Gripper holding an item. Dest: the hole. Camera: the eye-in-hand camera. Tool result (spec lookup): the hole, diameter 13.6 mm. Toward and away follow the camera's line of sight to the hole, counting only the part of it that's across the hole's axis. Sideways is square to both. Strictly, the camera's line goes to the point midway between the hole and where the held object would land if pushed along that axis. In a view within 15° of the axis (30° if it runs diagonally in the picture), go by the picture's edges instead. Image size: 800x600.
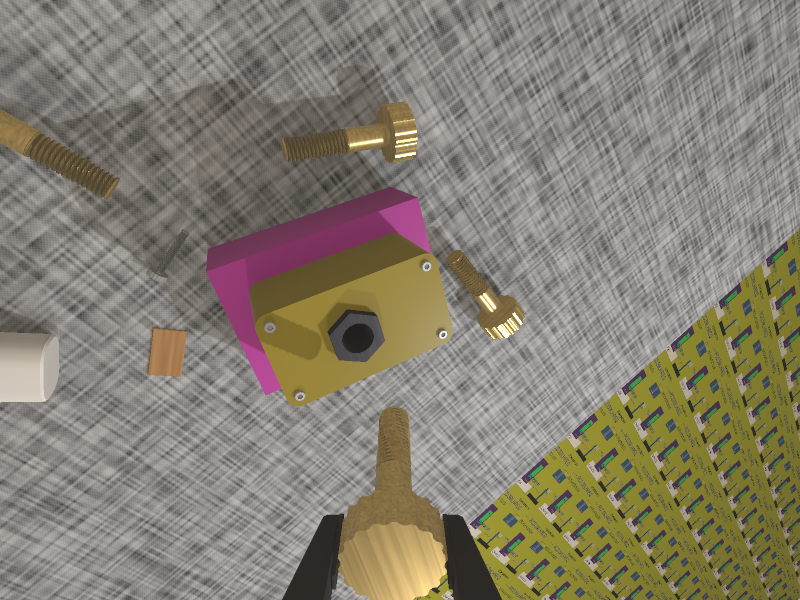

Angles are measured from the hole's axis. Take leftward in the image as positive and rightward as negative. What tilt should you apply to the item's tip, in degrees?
17°

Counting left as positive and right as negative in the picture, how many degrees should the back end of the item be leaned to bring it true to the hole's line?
-17°

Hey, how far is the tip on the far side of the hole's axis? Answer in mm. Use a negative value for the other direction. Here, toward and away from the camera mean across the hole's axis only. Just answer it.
25.8

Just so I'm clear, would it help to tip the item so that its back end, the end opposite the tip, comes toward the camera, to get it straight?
No

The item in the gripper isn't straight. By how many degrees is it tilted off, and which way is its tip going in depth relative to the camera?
10°, tip away from the camera

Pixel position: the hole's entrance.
[358, 338]

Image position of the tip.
[394, 418]

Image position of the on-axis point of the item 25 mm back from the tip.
[393, 462]

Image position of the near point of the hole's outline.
[350, 326]

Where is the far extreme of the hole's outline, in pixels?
[365, 350]

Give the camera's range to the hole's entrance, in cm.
18.9 cm

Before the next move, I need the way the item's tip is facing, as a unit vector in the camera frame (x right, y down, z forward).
[-0.01, -0.34, 0.94]

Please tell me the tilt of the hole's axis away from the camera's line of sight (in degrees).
30

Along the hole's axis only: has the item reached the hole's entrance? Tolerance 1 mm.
no

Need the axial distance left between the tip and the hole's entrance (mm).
23.7

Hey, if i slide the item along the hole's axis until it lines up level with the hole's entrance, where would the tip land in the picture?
[375, 387]

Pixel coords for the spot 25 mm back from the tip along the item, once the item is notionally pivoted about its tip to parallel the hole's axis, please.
[418, 460]
